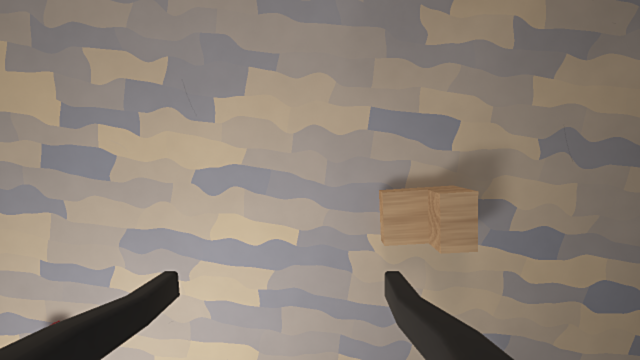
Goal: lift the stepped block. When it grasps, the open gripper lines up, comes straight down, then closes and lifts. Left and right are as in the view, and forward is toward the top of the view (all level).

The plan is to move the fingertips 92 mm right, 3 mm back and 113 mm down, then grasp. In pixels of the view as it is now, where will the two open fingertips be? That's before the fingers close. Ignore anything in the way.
[354, 220] and [453, 219]

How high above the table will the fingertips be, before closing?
24 mm

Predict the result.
A finger hits the stepped block on the way in.

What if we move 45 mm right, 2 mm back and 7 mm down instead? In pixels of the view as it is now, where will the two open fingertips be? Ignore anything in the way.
[282, 282] and [478, 282]

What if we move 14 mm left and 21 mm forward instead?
[143, 238] and [352, 237]

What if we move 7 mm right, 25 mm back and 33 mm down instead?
[229, 293] and [381, 293]
